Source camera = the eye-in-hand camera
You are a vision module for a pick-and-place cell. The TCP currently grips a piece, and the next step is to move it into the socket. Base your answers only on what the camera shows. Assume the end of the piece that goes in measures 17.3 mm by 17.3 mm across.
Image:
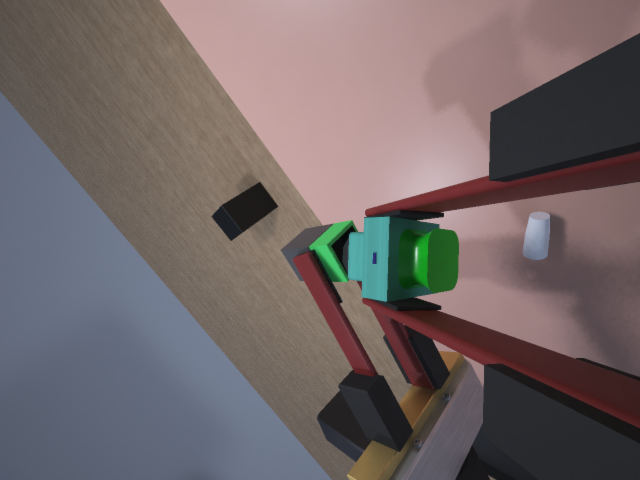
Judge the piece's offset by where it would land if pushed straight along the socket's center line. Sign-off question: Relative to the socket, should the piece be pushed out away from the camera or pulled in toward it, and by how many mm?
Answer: Out away from the camera, 7.2 mm

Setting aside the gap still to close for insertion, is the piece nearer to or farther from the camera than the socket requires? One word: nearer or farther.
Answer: nearer

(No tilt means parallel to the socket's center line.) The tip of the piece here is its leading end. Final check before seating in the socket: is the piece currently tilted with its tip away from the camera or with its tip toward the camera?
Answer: It is tilted with its tip 3° toward the camera.

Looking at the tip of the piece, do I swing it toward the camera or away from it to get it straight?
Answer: Away

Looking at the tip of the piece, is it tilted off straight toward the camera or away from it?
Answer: Toward

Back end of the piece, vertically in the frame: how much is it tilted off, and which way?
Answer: 5°, down

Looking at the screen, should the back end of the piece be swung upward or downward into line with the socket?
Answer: upward

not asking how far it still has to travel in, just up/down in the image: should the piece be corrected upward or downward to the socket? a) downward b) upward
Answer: b
